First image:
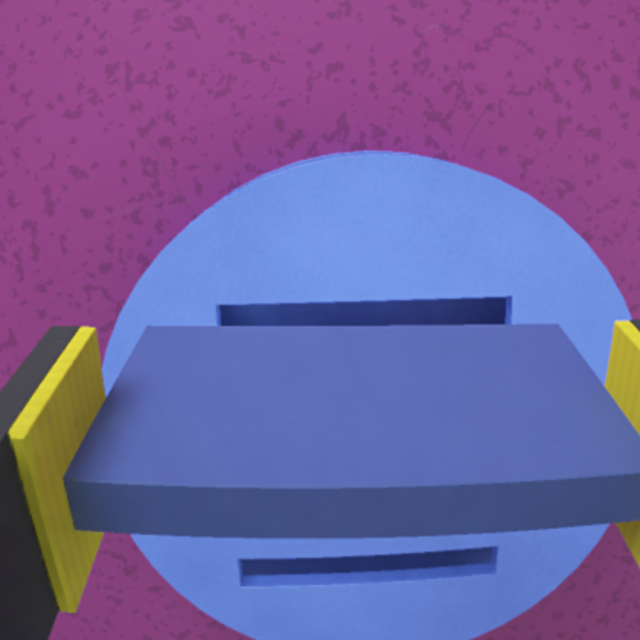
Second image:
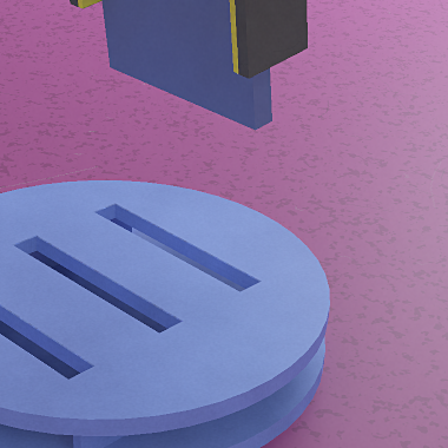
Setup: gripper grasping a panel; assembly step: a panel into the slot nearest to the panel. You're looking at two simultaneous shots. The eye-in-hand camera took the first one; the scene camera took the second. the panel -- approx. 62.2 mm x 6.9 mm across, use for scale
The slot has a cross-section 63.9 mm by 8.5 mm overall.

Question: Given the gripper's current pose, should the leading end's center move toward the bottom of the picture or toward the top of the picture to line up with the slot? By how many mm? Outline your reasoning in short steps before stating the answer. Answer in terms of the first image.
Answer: Leading end at (354, 346), slot at (366, 320)
Gap along the axis ≈ 45.7 mm
Pushed straight in, it lands at (341, 280)
Its miss has a component of 40.4 px toward the top of the picture
Scale that way ≈ 4.58 px/mm
Offset = 40.4 / 4.58 = 8.8 mm
Answer: Down, 8.8 mm
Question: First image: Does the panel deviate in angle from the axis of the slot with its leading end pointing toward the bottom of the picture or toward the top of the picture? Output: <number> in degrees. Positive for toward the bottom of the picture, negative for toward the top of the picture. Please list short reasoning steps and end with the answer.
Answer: Leading end at (354, 346)
30 mm back along its center line: (363, 457)
If it were straight, that would be at (369, 428)
The difference has a component of 29.6 px toward the bottom of the picture
At about 8.07 px/mm, that's 29.6 / 8.07 = 3.7 mm
Its tail end leans asin(3.7 / 30) = 7° that way, so its leading end points toward the top of the picture
Answer: -7
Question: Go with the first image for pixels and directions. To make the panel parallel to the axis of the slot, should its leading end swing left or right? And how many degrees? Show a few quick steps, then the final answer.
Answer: Leading end at (354, 346)
30 mm back along its center line: (363, 457)
If it were straight, that would be at (369, 428)
The difference has a component of 6.2 px left
At about 8.98 px/mm, that's 6.2 / 8.98 = 0.7 mm
Its tail end leans asin(0.7 / 30) = 1° that way, so its leading end points right
Answer: Left, 1 degree
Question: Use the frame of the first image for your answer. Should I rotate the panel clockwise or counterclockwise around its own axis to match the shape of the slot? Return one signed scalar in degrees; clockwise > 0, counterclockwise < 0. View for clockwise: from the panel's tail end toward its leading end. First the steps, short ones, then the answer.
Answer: Across its leading end, its midline runs from (149, 346) to (555, 343)
Matched to the slot, that would run from (149, 349) to (555, 340)
So it's rolled about 1° clockwise
Answer: -1
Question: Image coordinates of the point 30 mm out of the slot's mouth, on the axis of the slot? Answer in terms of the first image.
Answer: (379, 366)
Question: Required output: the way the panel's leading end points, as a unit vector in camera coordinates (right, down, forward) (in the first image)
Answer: [-0.05, -0.32, 0.94]
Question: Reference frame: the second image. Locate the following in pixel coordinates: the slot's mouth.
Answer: (174, 245)
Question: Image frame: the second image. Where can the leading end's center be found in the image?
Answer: (187, 93)
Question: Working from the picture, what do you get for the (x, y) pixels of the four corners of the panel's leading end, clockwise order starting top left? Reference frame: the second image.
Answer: (110, 68), (126, 60), (272, 121), (255, 130)
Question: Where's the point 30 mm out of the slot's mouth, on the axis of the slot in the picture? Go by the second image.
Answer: (176, 156)
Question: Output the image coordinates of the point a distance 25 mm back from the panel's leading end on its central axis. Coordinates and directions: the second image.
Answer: (180, 14)
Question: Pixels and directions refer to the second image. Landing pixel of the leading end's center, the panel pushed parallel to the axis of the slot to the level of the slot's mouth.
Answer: (183, 229)
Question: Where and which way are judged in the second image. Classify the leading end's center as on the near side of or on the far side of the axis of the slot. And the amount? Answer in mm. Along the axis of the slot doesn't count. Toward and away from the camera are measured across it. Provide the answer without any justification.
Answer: Far side, 9.9 mm
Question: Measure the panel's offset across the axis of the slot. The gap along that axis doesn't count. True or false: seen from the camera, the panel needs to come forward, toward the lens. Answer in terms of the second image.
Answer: True
